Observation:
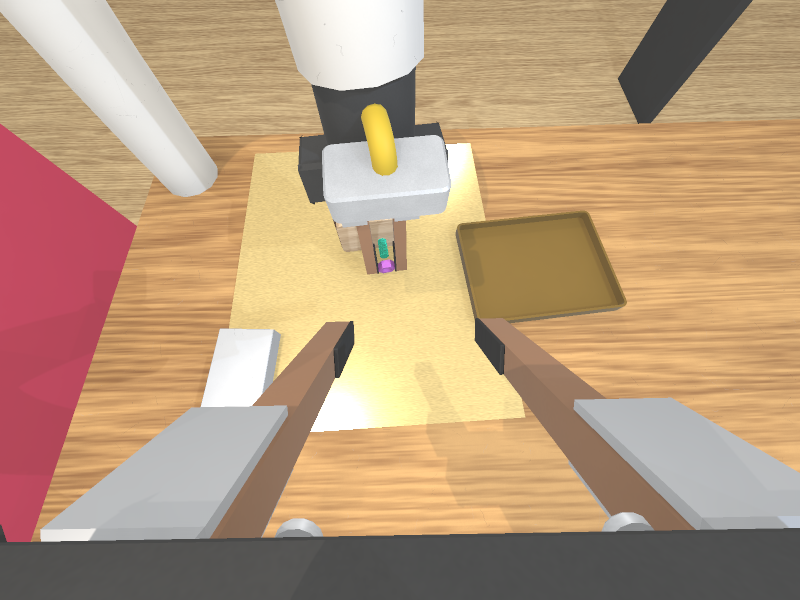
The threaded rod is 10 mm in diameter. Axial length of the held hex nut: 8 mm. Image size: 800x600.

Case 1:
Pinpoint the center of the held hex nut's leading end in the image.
(385, 262)
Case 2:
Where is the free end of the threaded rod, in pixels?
(384, 256)
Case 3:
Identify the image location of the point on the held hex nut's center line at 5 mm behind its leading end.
(386, 267)
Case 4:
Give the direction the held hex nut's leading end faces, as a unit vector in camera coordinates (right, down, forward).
[-0.20, -0.95, 0.24]
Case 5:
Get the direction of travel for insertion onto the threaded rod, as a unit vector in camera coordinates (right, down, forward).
[-0.16, -0.92, 0.37]
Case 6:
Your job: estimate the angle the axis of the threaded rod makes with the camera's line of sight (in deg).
60°
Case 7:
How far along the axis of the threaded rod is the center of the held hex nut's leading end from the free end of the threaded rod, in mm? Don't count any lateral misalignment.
8.1 mm
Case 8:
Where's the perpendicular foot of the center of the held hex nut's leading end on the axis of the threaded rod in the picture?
(385, 262)
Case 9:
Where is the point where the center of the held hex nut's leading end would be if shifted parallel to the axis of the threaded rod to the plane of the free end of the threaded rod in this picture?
(384, 256)
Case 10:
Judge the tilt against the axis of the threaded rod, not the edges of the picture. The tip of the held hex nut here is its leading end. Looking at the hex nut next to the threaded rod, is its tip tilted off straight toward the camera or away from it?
Its tip is tilted off toward the camera.
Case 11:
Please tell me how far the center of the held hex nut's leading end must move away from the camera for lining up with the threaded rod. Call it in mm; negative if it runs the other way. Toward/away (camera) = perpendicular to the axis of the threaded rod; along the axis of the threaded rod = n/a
-0.1
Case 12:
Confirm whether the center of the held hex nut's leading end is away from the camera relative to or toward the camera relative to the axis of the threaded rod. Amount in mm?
Away, 0.1 mm
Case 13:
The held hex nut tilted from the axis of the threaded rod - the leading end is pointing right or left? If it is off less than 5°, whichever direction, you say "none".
none
